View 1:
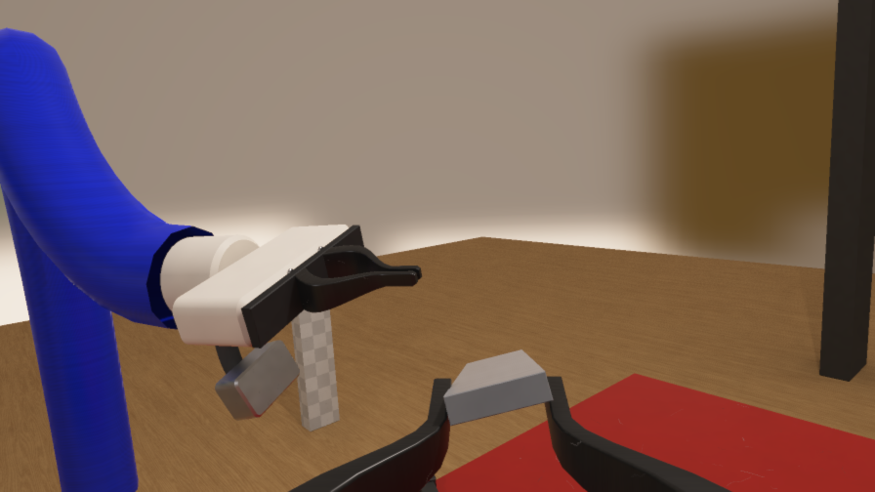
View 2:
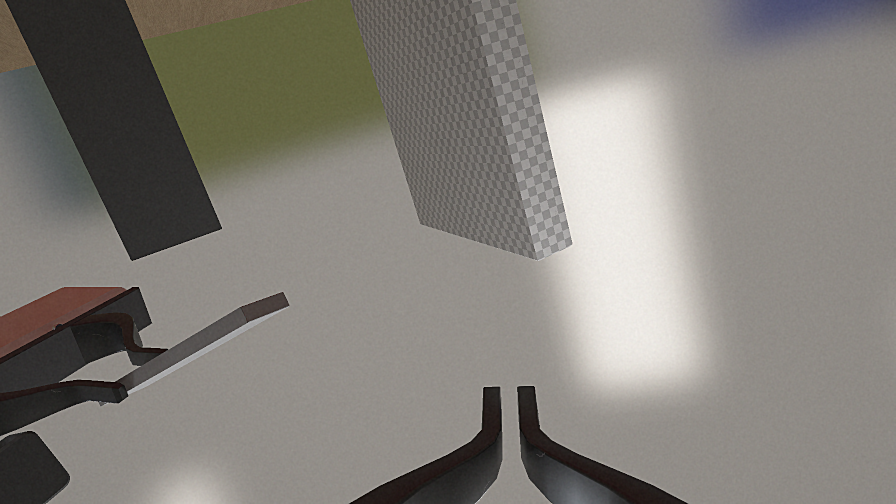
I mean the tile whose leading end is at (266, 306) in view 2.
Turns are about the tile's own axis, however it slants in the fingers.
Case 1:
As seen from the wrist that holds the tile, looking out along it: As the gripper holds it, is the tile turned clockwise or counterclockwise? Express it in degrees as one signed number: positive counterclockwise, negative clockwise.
13
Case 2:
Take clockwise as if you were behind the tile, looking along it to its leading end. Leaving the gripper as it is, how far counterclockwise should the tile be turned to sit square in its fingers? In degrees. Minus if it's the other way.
-13
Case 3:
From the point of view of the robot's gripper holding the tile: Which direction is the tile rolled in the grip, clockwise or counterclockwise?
counterclockwise
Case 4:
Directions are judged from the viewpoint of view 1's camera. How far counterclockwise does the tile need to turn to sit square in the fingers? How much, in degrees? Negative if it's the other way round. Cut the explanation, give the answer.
-13
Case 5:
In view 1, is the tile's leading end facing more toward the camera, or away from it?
away
